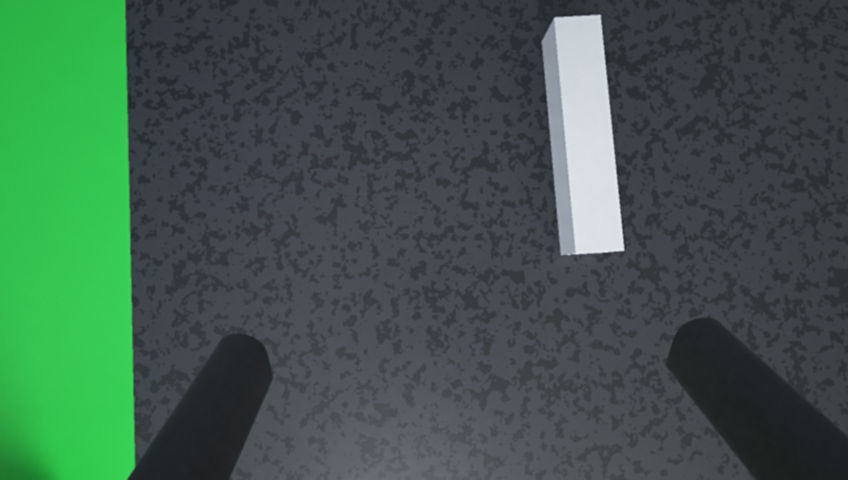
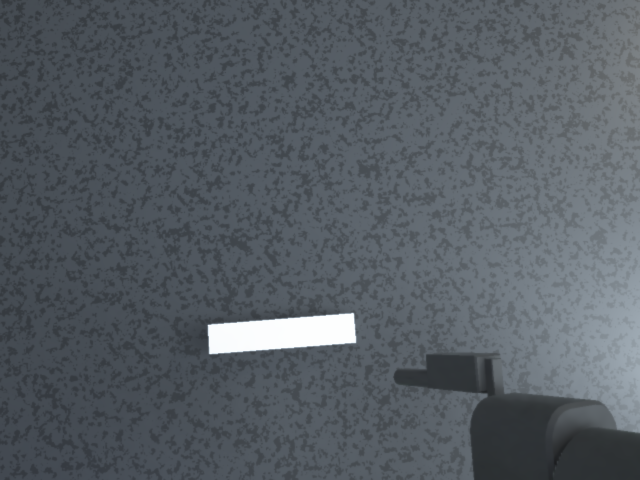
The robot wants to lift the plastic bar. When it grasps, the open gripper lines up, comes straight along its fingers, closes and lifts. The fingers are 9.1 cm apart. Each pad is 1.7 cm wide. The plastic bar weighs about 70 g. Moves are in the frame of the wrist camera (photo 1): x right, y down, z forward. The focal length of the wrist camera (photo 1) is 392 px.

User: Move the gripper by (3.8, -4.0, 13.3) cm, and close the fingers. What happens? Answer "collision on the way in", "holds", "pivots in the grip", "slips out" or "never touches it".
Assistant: collision on the way in

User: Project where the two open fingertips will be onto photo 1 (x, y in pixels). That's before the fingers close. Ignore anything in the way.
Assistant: (430, 217) and (588, 212)

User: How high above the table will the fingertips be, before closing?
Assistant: 1.0 cm
